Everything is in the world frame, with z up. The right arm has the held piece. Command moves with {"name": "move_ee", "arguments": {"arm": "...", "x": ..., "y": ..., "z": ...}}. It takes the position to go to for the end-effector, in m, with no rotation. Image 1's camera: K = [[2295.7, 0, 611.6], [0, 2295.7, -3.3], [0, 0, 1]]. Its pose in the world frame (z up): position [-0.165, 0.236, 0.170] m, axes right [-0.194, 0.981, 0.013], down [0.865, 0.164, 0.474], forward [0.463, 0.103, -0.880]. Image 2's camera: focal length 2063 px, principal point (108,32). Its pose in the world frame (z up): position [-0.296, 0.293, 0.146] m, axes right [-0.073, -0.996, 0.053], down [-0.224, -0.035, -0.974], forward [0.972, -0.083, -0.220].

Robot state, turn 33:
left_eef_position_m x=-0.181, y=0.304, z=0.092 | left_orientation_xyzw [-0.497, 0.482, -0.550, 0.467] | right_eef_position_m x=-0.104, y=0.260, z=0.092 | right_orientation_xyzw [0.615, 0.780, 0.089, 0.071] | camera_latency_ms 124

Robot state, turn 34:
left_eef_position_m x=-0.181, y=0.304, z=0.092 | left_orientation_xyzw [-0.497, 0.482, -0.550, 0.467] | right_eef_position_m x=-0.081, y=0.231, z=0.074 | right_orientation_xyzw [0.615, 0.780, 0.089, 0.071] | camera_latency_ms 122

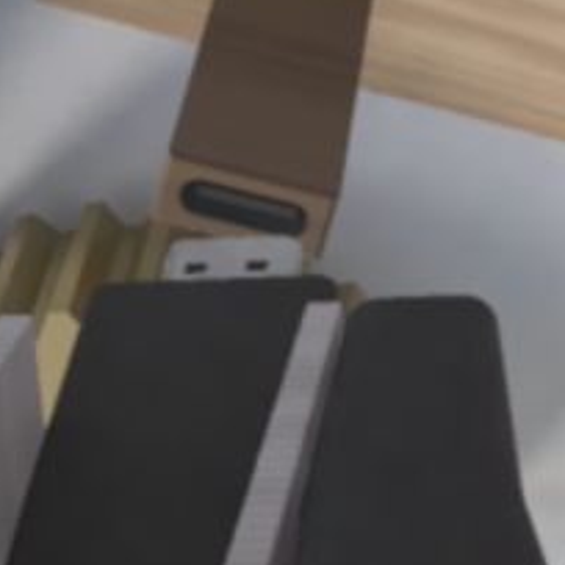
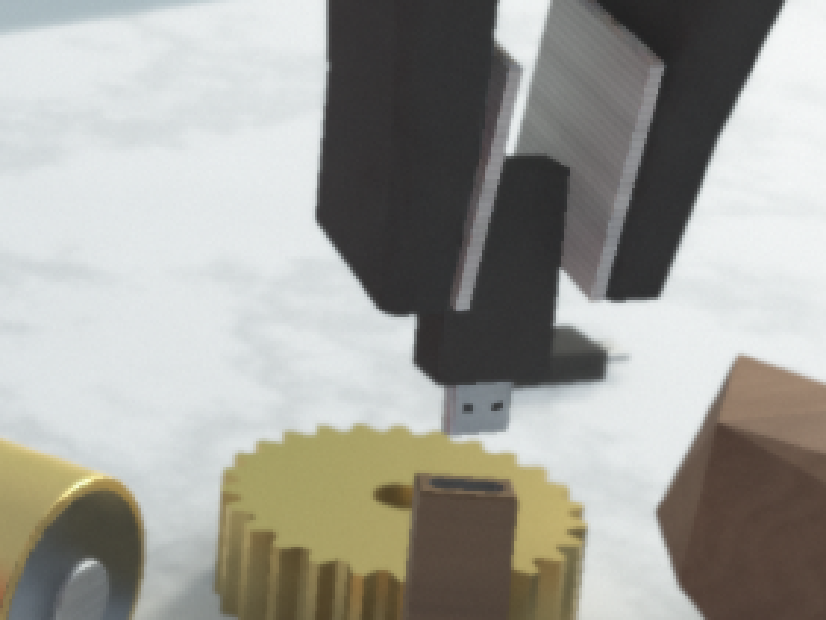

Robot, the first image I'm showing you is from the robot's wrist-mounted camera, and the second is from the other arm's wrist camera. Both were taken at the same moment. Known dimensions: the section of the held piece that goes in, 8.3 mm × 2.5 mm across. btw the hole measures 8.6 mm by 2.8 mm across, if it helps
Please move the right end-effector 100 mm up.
{"name": "move_ee", "arguments": {"arm": "right", "x": -0.081, "y": 0.231, "z": 0.174}}
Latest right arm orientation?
[0.615, 0.780, 0.089, 0.071]
